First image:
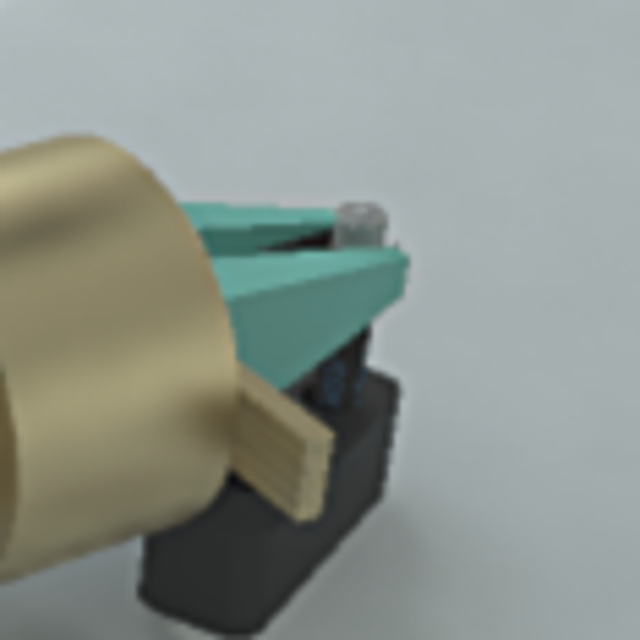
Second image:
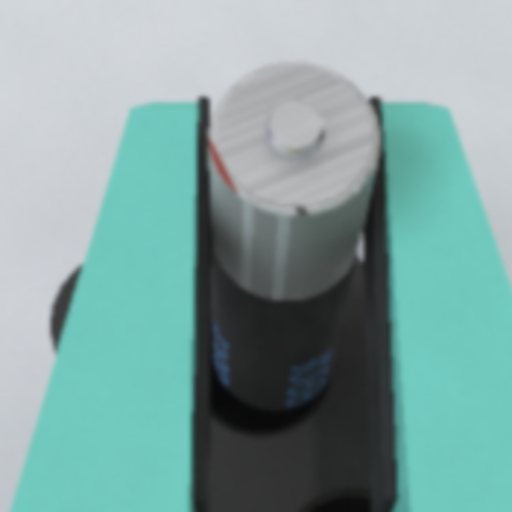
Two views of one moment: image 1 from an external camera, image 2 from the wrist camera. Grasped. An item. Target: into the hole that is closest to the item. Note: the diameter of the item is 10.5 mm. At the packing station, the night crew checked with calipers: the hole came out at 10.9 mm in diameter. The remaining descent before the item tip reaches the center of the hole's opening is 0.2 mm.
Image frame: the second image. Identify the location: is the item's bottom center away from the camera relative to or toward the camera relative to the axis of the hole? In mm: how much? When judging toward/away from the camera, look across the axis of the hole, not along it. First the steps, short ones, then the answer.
The second image: bottom at (274, 352), hole at (260, 369)
The first image: bottom at (336, 396), hole at (327, 396)
Let g be the gap along the axis, d the offset away from the second image's camera, and s the offset to the right in the second image
s ≈ 1.1 mm
In the second image it looks 1.5 mm out along the axis: 0.31 g + 0.95 d - 0.01 s = 1.5
In the first image it looks 0.3 mm out along the axis: 0.85 g + 0.34 d - 0.41 s = 0.3
Solving: g = 0.3 mm, d = 1.5 mm
Answer: Away, 1.5 mm
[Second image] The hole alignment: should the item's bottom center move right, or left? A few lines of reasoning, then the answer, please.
Bottom at (274, 352), hole at (260, 369)
Gap along the axis ≈ 0.2 mm
Pushed straight in, it lands at (274, 353)
Its miss has a component of 12.4 px right
Scale that way ≈ 11.58 px/mm
Offset = 12.4 / 11.58 = 1.1 mm
Answer: Left
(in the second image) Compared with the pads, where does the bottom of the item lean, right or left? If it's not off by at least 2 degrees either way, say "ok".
ok
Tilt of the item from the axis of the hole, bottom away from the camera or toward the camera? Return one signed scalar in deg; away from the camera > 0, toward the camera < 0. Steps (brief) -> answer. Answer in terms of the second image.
If it were straight, the item would be seen about 19° from end-on
It's seen about 18° from end-on
Its back end leans 19 - 18 = 1° toward the camera, so its bottom points away from the camera
Answer: 1
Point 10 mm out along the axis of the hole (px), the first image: (333, 355)
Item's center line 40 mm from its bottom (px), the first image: (360, 230)
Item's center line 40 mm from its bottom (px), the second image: (292, 161)
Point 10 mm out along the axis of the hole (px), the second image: (262, 331)
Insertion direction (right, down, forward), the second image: [0.00, 0.41, 0.91]
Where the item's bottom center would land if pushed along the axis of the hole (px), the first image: (336, 397)
